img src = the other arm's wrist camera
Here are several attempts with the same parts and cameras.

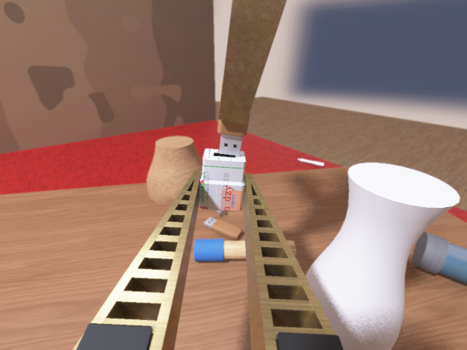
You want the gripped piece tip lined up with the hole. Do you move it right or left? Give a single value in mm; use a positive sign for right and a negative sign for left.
-2.9

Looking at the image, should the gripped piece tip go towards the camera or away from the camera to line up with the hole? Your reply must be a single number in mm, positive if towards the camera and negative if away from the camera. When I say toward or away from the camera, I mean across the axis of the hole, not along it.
0.2

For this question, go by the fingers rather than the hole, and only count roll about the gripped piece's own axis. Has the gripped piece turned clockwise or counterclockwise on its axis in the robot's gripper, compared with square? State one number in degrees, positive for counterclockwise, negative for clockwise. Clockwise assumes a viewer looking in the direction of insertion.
-3

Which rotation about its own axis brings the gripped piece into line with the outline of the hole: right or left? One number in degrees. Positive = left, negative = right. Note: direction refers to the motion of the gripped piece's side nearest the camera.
-3

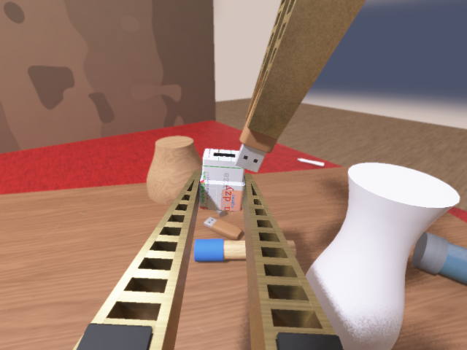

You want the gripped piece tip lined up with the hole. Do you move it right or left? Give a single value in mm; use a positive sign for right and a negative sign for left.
-12.4

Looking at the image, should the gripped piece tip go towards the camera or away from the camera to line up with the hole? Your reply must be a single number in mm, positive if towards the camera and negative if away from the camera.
-18.1

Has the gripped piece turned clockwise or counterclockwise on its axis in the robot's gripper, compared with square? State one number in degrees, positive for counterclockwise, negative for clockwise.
0

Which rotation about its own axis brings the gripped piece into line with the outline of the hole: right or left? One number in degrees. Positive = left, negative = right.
0

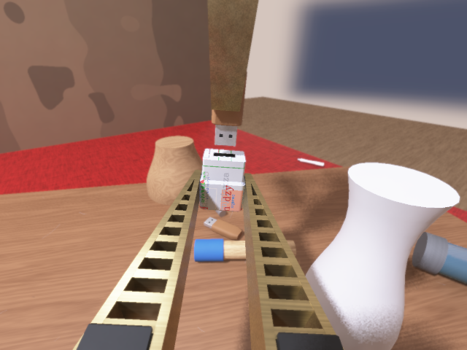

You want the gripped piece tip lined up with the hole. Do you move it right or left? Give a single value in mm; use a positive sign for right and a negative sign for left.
0.0

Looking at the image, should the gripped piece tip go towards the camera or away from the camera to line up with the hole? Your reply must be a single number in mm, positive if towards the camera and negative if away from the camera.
0.0

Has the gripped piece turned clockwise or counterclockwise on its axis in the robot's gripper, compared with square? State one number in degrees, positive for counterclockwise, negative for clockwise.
0

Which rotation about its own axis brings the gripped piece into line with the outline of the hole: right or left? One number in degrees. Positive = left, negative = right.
0

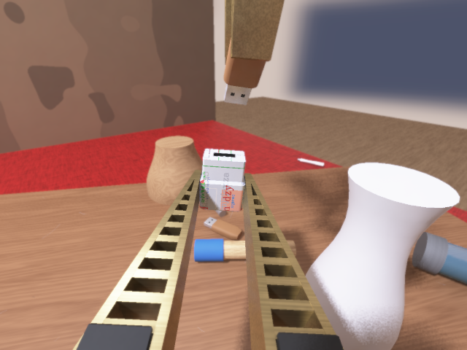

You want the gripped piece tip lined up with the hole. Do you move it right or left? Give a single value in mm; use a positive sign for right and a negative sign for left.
-3.7

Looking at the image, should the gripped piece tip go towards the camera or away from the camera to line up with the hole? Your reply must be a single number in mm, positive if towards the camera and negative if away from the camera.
0.7

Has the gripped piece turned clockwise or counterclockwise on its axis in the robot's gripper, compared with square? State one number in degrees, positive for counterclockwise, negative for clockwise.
2

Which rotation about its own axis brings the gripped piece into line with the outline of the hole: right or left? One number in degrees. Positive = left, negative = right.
5

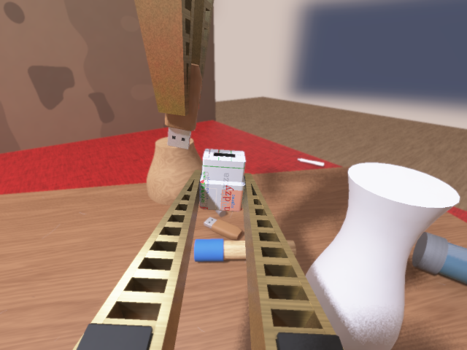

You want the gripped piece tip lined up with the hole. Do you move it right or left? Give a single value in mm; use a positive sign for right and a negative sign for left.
26.9

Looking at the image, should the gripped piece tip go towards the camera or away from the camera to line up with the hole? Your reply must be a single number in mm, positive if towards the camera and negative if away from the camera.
3.3

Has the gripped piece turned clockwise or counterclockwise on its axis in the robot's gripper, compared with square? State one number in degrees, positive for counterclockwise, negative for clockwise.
13

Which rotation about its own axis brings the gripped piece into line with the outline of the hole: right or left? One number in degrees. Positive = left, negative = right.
0

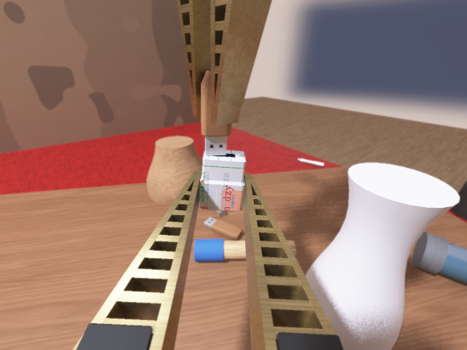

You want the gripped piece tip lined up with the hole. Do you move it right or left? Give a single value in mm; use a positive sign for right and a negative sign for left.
5.3

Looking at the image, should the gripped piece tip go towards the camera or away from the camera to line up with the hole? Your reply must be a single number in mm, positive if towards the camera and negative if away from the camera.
-0.3

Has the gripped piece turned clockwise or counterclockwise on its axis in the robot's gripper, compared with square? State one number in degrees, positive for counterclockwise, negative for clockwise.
-29

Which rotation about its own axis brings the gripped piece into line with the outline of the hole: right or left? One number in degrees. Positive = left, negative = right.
11

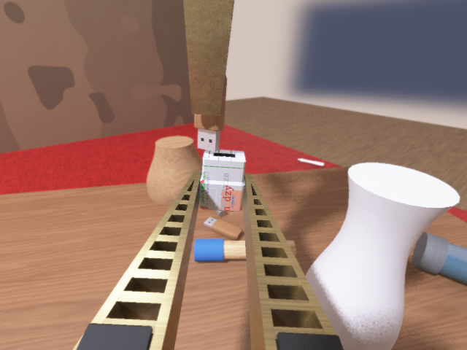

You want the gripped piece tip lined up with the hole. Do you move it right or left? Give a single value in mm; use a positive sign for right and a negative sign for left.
9.7

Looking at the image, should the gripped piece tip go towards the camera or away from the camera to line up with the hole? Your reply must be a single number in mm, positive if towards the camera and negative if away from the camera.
0.3

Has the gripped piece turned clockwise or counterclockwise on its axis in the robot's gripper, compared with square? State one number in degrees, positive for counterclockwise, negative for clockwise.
-27

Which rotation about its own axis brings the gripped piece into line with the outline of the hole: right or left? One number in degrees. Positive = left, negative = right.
-27

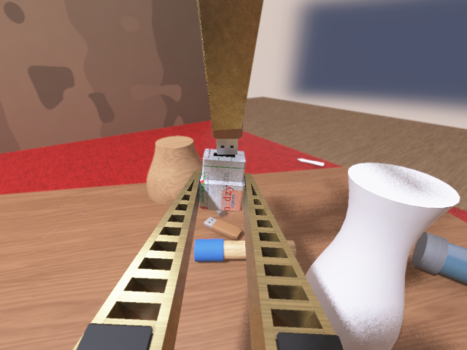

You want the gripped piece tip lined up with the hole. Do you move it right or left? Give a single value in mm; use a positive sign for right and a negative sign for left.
-1.5

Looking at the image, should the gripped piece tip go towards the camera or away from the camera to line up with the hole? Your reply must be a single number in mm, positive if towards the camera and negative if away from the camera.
0.2

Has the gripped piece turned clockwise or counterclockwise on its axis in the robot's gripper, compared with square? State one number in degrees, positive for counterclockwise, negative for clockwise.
-7

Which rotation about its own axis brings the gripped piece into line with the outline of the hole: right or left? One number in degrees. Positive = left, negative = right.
1
